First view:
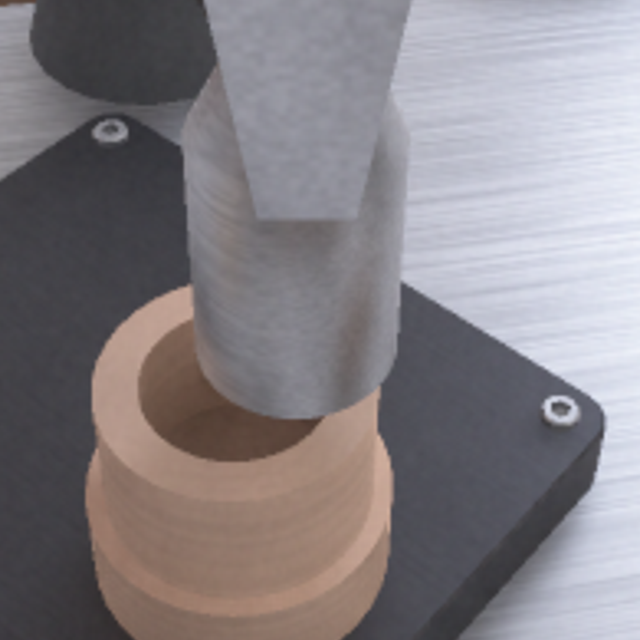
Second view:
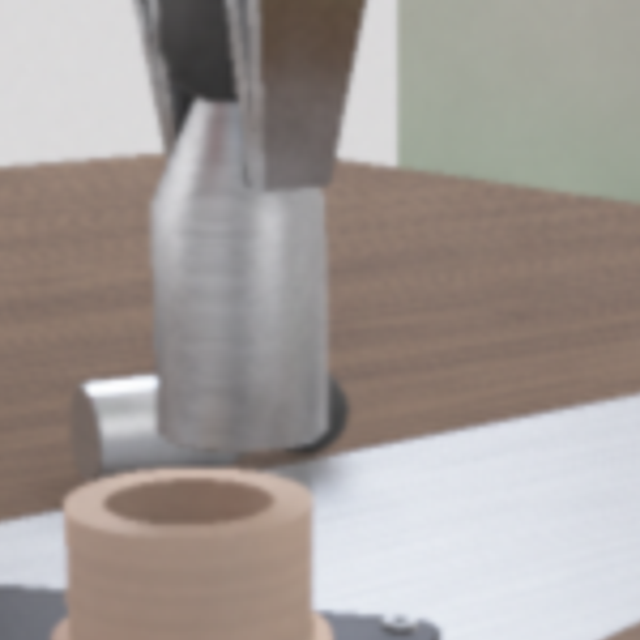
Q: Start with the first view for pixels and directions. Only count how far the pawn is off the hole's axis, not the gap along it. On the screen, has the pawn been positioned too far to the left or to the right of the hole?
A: It has been positioned too far to the right.

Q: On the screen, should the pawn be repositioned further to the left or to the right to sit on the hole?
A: It should be repositioned further to the left.

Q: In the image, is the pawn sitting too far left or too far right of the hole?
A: Right

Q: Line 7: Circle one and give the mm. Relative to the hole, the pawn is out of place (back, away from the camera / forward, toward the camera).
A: Forward, toward the camera, 1.8 mm

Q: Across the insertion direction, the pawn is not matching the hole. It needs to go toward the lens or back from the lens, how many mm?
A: Back from the lens, 1.8 mm.

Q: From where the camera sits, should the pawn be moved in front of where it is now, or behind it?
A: behind
